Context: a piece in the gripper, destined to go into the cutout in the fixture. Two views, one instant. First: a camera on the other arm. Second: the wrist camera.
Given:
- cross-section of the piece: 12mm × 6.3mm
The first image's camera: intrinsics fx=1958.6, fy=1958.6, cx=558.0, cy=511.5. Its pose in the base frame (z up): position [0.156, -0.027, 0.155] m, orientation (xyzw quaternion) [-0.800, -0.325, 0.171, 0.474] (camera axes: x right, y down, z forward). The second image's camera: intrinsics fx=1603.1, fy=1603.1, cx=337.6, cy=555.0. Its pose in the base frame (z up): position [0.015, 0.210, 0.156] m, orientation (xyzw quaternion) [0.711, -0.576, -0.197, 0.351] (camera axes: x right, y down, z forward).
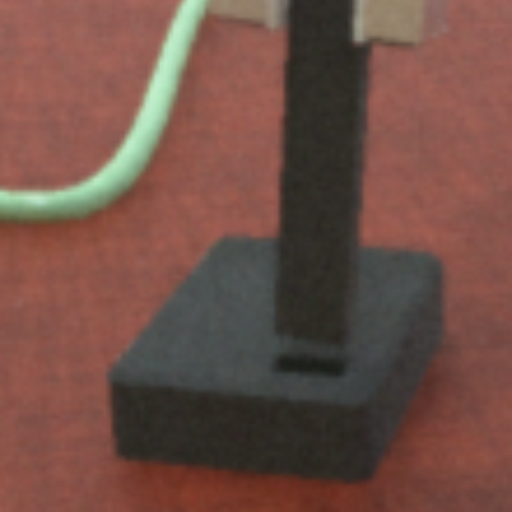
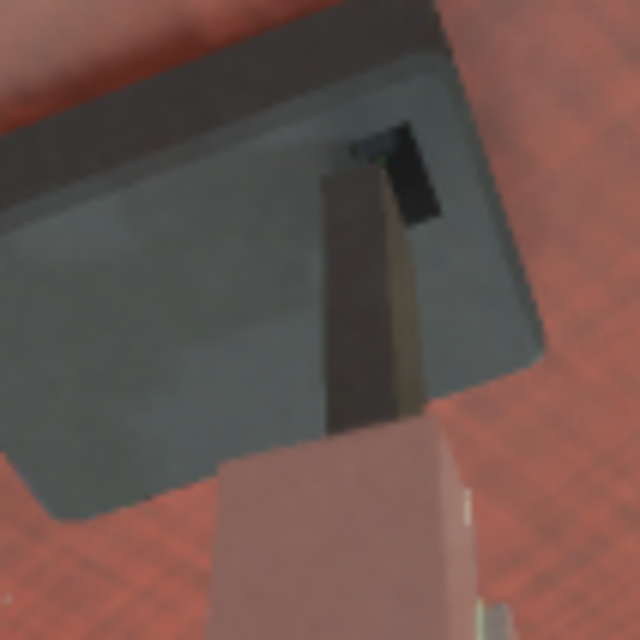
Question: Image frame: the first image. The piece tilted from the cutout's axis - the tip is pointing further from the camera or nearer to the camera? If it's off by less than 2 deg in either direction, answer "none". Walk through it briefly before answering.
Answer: If it were straight, the piece would be seen about 66° from end-on
It's seen about 70° from end-on
Its rear end leans 70 - 66 = 4° further from the camera, so its tip points nearer to the camera
Final answer: nearer
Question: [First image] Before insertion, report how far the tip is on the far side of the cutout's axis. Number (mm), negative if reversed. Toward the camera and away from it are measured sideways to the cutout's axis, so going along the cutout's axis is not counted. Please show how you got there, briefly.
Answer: The first image: tip at x=314, y=335, cutout at x=309, y=365
The second image: tip at x=368, y=214, cutout at x=396, y=180
Let g be the gap along the axis, d the offset away from the first image's camera, and s the offset to the right in the first image
s ≈ 0.9 mm
In the first image it looks 4.9 mm out along the axis: 0.9 g + 0.43 d = 4.9
In the second image it looks -3.6 mm across the axis (right is positive): -0.93 d - 0.36 s = -3.6
Solving: g = 3.8 mm, d = 3.5 mm
Final answer: +3.5
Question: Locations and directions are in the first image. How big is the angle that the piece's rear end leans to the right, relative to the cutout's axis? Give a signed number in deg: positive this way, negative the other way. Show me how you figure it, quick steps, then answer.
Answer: Tip at x=314, y=335
50 mm back along its center line: x=329, y=32
If it were straight, that would be at x=305, y=37
The difference has a component of 24.9 px to the right
At about 6.53 px/mm, that's 24.9 / 6.53 = 3.8 mm
Its rear end leans asin(3.8 / 50) = 4° that way, so its tip points to the left
Final answer: +4
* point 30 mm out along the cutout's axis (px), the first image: x=304, y=192
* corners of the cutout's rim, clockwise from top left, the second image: x=347, y=144, x=408, y=121, x=443, y=215, x=384, y=236
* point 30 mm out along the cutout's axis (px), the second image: x=445, y=368
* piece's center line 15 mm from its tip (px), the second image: x=373, y=304
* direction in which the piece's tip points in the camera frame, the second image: [-0.02, -0.72, 0.69]
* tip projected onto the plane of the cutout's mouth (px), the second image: x=363, y=193
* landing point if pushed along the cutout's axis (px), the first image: x=314, y=356
